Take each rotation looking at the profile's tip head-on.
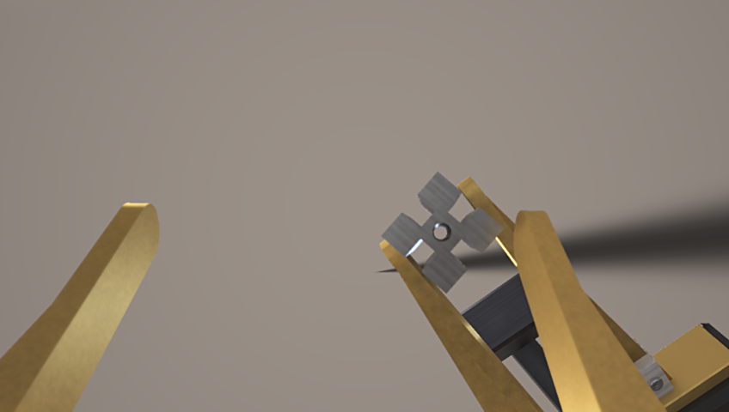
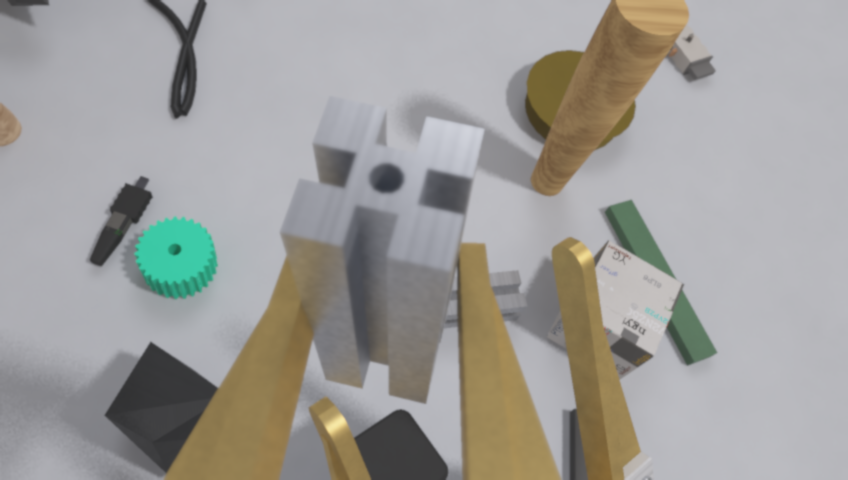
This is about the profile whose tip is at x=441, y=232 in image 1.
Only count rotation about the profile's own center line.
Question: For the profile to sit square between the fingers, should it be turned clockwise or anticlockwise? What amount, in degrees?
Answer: 12° clockwise

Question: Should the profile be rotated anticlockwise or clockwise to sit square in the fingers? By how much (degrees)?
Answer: 12° clockwise

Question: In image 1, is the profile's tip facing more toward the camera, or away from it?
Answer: Toward
